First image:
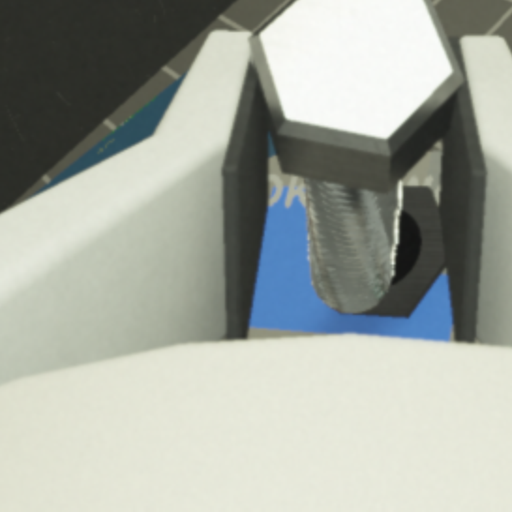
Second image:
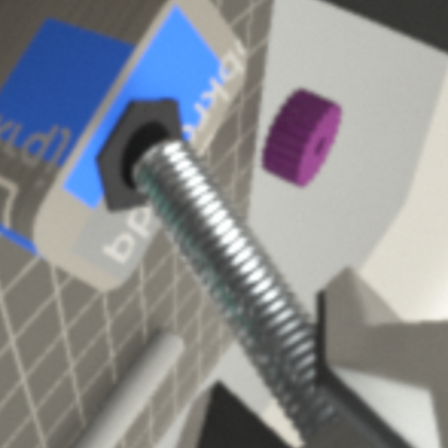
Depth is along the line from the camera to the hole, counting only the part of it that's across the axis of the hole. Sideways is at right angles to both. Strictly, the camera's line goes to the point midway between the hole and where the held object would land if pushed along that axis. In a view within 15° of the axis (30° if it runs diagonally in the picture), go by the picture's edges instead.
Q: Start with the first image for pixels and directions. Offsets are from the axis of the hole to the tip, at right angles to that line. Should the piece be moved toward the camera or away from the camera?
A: away from the camera
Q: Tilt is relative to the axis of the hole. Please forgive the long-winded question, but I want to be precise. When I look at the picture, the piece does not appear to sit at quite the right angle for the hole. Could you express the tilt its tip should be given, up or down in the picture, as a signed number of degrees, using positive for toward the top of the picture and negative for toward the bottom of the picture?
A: +16°
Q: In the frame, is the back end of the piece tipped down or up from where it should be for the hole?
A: up
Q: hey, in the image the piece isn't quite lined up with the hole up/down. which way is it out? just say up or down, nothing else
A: down
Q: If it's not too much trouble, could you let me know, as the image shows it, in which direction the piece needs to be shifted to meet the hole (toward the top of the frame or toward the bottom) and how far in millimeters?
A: Toward the top of the frame, 6.2 mm
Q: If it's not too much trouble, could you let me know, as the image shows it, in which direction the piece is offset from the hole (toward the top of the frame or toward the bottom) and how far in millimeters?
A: Toward the bottom of the frame, 6.2 mm
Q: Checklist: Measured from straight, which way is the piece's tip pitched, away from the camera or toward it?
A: The tip is pitched 22° away from the camera.
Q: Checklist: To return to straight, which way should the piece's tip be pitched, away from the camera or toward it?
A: The tip should be pitched 22° toward the camera.
